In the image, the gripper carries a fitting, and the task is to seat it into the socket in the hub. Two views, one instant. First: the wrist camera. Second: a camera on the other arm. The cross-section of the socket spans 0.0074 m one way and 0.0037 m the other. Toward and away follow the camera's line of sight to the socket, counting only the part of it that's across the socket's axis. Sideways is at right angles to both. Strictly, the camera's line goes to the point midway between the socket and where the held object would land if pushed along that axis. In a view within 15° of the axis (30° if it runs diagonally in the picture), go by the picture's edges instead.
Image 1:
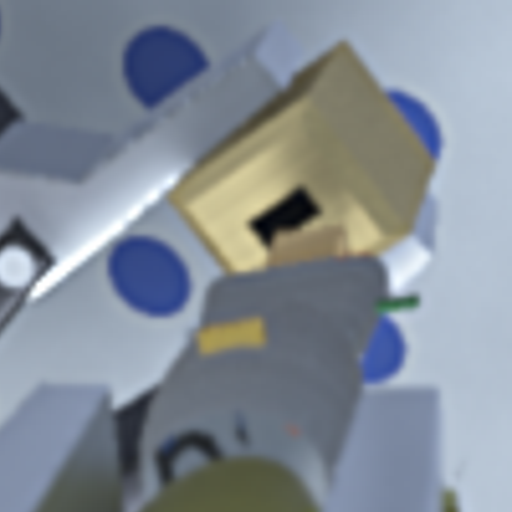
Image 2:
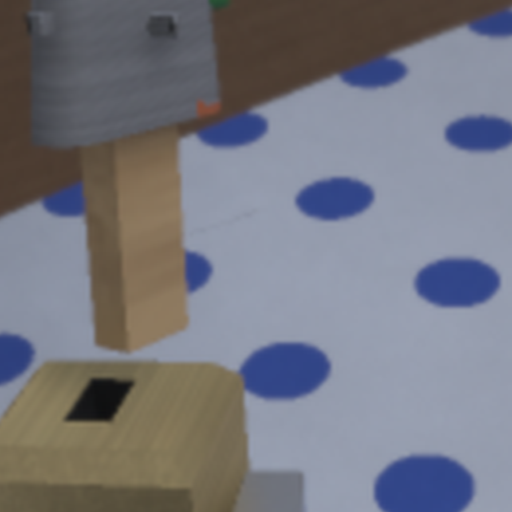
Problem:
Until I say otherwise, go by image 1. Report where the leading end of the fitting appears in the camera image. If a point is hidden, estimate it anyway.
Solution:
[314, 243]
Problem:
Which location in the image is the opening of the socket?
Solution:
[284, 218]
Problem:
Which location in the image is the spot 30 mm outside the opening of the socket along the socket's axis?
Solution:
[225, 323]
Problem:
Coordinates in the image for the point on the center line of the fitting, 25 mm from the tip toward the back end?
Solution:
[288, 322]
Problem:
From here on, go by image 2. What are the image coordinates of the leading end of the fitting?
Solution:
[142, 337]
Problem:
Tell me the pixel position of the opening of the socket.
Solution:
[100, 399]
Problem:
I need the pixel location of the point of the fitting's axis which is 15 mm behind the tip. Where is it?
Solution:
[130, 148]
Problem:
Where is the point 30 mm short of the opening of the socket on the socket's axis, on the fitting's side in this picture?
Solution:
[61, 20]
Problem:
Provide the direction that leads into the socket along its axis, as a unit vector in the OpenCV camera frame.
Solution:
[0.01, 0.88, 0.48]
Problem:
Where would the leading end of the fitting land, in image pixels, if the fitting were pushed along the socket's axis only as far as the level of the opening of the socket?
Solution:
[147, 387]
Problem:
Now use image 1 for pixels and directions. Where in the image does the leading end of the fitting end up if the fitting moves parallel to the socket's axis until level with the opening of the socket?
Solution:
[320, 230]
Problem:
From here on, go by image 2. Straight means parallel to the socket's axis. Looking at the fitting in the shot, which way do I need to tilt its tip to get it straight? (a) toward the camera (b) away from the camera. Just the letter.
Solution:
b
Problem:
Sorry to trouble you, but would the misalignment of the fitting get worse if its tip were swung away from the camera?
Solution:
No
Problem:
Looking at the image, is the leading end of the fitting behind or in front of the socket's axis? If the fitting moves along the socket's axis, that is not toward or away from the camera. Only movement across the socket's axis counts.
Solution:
behind
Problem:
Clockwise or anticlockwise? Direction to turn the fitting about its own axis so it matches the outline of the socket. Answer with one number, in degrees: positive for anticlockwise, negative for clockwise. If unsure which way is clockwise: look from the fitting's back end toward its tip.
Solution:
26
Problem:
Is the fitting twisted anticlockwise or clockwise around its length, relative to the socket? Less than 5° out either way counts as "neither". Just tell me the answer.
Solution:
clockwise
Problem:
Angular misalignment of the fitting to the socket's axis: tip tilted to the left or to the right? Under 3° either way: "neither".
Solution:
neither
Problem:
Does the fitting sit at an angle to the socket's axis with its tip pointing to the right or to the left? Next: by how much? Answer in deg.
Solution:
2° left
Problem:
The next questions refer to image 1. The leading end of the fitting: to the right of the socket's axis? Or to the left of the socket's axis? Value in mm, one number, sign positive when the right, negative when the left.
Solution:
4.0
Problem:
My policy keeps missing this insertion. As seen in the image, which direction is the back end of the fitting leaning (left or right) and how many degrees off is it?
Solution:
Right, 2 degrees
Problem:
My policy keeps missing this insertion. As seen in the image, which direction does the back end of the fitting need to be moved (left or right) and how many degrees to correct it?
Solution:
Left, 2 degrees
